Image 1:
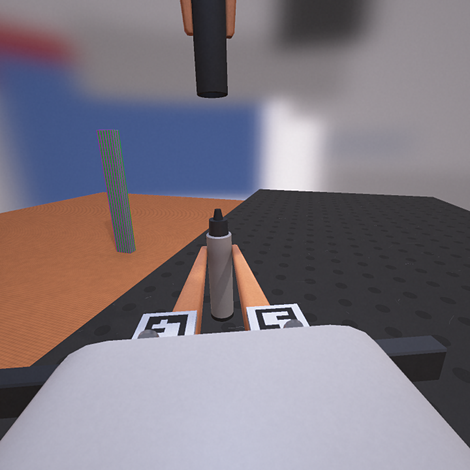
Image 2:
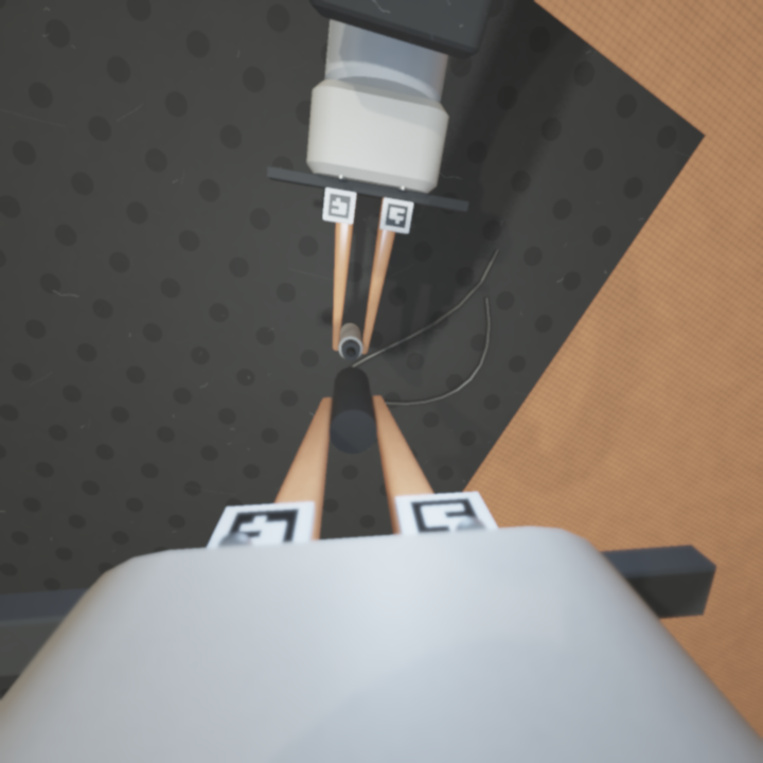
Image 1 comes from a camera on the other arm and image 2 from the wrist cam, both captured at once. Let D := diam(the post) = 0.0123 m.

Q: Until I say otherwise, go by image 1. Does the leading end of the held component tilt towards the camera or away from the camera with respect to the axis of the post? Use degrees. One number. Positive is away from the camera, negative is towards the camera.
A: 0
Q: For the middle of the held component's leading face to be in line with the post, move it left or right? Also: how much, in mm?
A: 0 mm
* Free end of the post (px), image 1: (217, 209)
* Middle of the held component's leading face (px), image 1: (212, 95)
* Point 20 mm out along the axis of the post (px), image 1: (216, 174)
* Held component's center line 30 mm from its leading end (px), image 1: (209, 22)
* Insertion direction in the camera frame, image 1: [0.02, 0.94, 0.34]
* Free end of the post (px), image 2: (350, 354)
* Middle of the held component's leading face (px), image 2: (351, 383)
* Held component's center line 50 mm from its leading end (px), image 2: (353, 427)
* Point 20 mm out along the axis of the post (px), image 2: (351, 362)
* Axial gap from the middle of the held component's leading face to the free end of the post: 59 mm
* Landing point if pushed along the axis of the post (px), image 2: (350, 354)
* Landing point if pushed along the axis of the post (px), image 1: (217, 209)
